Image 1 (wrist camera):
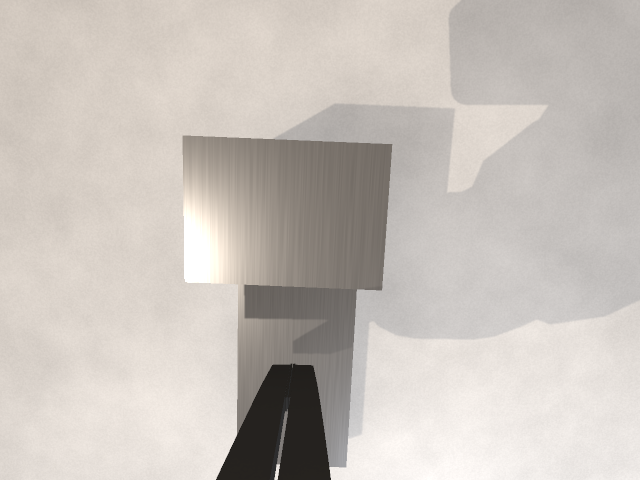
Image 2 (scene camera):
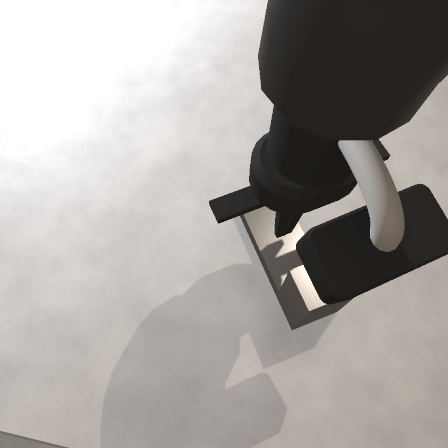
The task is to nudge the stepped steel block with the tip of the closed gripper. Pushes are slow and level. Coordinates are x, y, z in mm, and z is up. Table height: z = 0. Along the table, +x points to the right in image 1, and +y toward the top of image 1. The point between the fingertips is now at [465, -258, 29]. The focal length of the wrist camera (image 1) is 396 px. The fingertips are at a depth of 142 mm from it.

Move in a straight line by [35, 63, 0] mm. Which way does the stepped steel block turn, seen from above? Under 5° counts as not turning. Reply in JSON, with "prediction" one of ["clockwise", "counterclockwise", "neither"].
{"prediction": "counterclockwise"}
